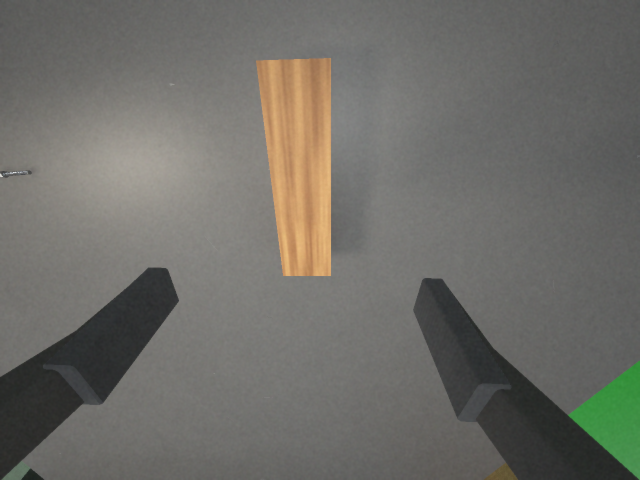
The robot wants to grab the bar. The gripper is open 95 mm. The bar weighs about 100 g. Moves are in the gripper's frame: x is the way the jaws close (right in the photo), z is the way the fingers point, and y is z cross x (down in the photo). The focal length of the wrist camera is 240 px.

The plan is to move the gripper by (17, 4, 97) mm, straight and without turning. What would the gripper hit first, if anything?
Nothing

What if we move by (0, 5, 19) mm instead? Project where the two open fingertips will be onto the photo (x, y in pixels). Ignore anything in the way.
(199, 266) and (401, 274)

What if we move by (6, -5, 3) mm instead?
(191, 270) and (433, 279)

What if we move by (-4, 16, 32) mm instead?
(207, 269) and (383, 275)

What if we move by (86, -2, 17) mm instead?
(385, 264) and (600, 273)

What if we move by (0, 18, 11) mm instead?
(198, 298) and (400, 307)

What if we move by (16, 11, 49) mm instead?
(252, 246) and (413, 252)

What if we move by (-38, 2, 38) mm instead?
(144, 237) and (321, 244)
